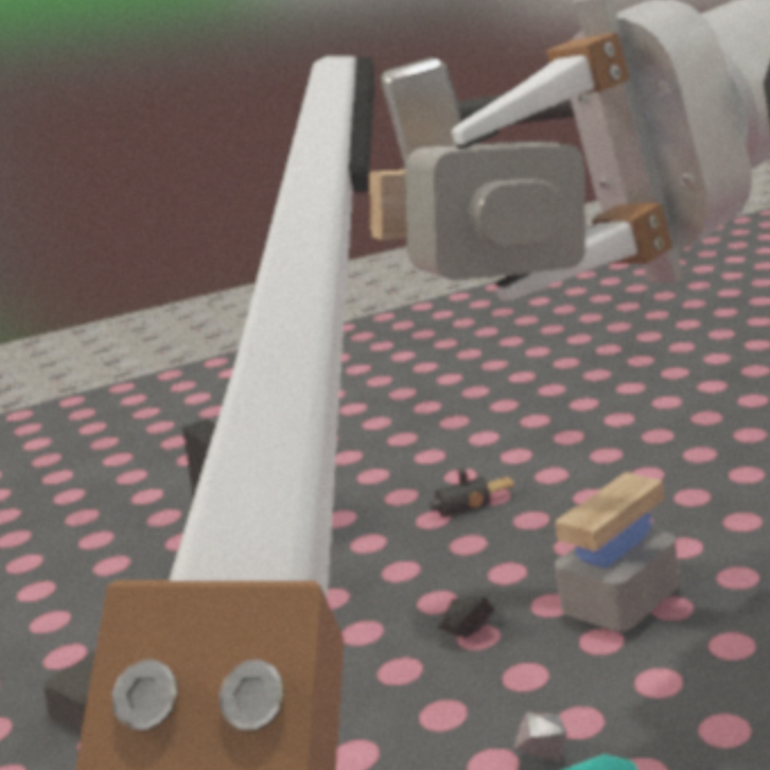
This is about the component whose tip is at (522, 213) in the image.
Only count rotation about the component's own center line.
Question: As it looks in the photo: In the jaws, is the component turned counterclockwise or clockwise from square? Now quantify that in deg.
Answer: clockwise, 15°

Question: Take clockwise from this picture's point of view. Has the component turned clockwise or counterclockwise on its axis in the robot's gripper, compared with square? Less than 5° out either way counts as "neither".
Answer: clockwise

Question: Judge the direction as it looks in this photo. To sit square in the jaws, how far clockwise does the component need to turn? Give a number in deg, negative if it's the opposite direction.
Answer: -15
